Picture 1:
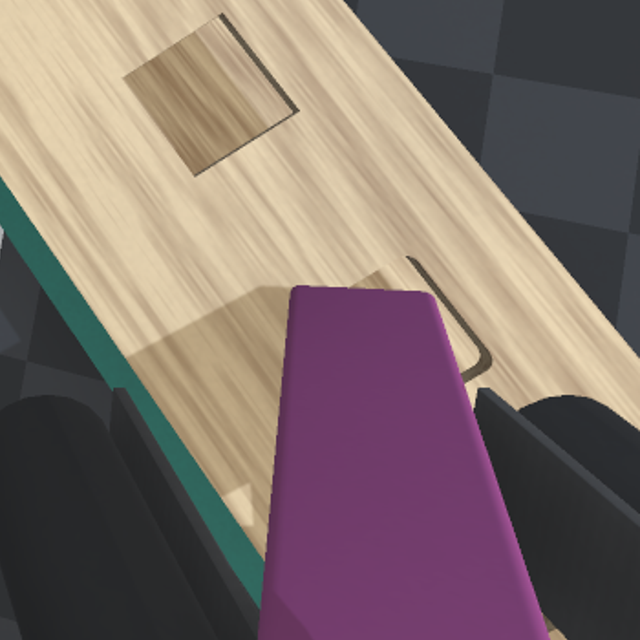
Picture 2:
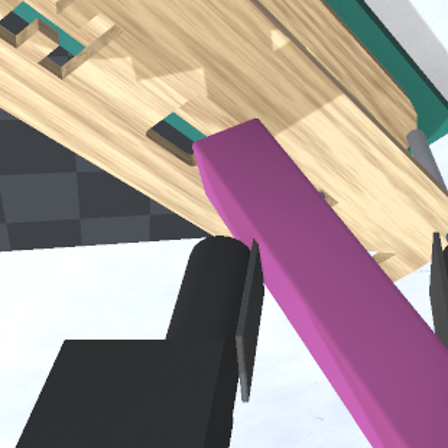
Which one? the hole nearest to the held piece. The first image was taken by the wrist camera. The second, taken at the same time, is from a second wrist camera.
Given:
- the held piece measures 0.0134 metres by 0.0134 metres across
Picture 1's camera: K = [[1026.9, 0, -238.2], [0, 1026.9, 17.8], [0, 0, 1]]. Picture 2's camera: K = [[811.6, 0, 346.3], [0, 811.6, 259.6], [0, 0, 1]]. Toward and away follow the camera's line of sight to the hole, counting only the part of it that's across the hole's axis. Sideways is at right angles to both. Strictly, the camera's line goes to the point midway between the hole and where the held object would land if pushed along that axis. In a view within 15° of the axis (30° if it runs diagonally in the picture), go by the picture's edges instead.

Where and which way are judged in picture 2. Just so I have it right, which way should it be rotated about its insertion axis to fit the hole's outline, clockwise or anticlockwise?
Anticlockwise
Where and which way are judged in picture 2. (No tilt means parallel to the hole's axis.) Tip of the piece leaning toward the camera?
No
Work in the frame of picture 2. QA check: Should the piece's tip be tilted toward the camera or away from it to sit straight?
The tip should be tilted 10° toward the camera.
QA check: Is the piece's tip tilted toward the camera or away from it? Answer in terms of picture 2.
The tip is tilted 10° away from the camera.
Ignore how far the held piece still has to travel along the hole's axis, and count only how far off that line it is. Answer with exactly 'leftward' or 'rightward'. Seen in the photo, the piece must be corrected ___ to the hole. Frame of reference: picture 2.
leftward
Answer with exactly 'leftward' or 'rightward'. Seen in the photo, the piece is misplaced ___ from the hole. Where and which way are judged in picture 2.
rightward
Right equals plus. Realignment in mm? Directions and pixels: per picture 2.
-5.4 mm
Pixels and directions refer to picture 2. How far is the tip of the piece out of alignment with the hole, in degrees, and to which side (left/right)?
15 degrees, left
